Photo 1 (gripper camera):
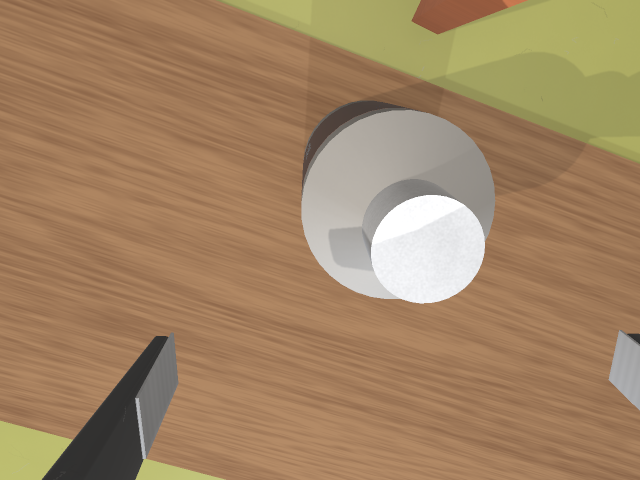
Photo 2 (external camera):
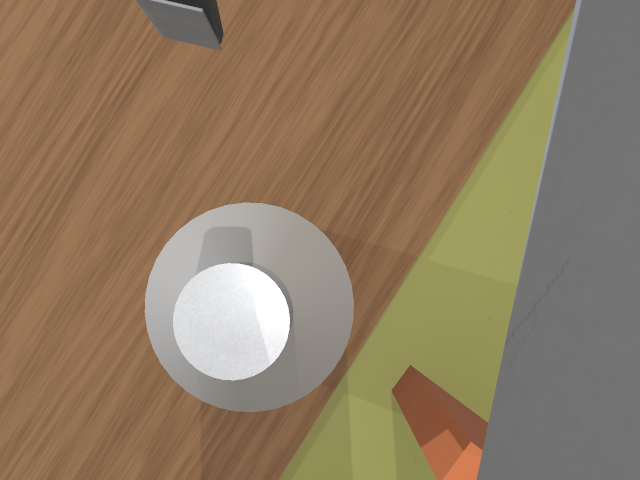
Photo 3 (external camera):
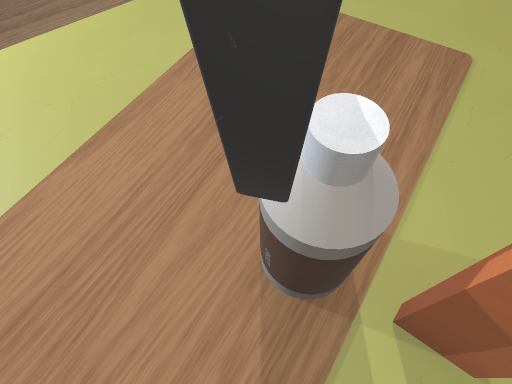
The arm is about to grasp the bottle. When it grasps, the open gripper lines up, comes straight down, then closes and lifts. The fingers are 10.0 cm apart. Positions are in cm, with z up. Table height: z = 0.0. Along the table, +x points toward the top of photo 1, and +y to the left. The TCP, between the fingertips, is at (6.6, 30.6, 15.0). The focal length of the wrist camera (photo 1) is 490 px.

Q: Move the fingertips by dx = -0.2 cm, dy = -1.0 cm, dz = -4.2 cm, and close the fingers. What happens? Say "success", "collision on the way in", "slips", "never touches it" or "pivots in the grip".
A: slips

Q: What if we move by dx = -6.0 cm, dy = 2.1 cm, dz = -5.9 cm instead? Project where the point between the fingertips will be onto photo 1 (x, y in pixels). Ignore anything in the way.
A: (307, 414)

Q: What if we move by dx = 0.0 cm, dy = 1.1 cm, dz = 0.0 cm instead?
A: (350, 357)

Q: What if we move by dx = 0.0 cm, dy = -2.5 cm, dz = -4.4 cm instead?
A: (452, 282)

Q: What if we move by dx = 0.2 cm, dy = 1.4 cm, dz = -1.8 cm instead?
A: (333, 312)
